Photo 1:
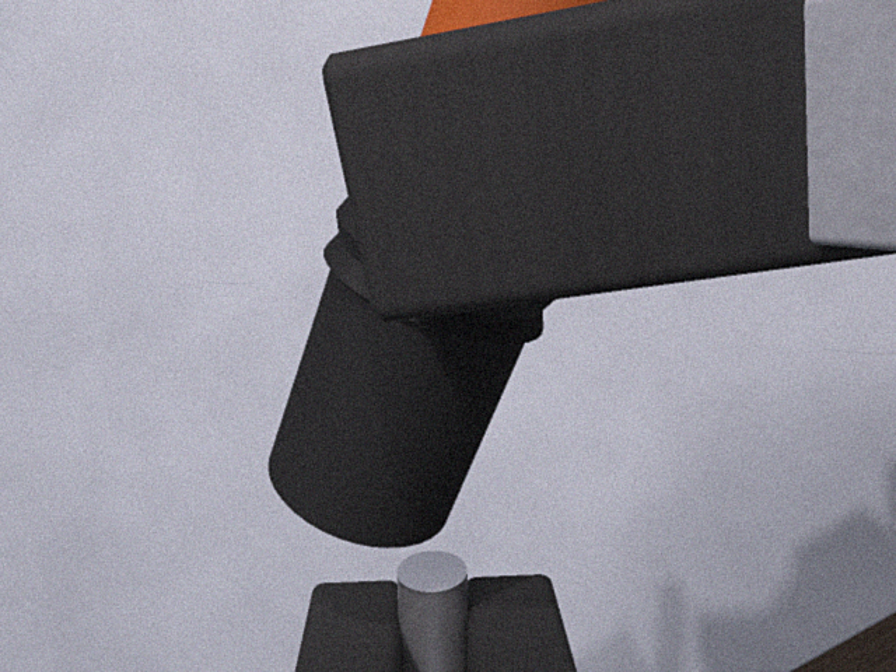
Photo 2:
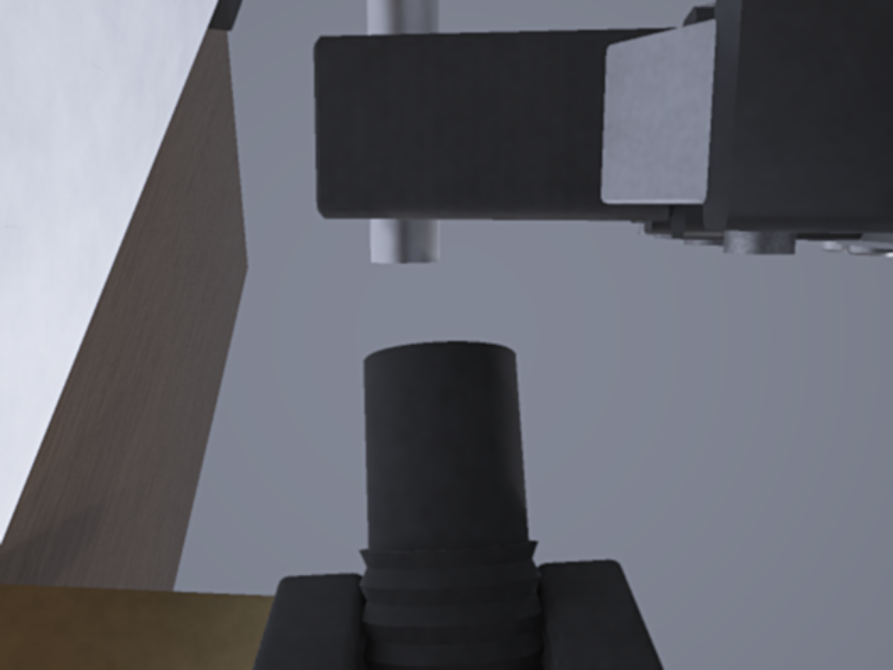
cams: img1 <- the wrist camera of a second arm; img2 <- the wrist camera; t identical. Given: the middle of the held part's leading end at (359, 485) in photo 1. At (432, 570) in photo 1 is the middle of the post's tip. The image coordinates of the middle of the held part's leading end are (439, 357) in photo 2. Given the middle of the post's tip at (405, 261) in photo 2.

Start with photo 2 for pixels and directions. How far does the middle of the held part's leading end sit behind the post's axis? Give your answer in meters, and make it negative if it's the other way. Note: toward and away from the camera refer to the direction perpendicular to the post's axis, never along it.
0.006
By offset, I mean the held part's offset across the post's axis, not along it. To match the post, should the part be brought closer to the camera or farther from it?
Closer
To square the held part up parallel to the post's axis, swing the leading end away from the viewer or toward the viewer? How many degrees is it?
22° toward
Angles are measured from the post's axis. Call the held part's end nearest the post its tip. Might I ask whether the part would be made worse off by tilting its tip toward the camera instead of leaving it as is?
No
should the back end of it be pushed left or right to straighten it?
left
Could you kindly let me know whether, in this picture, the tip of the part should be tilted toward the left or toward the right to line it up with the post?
The tip should be tilted toward the right.
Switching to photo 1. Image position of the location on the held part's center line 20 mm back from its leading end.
(432, 294)
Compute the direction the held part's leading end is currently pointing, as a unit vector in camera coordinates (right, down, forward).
[-0.35, 0.87, 0.36]
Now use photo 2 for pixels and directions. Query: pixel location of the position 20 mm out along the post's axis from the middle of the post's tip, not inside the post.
(406, 447)
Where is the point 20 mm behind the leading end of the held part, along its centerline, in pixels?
(448, 538)
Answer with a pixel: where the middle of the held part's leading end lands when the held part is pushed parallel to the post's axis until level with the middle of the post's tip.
(439, 258)
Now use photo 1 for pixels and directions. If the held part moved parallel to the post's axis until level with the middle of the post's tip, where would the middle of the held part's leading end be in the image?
(366, 589)
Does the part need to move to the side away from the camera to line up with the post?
Yes
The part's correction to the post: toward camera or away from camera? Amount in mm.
Away from camera, 2 mm.
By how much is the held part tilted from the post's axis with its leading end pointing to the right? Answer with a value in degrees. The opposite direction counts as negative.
-21
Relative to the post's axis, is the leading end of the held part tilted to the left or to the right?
left
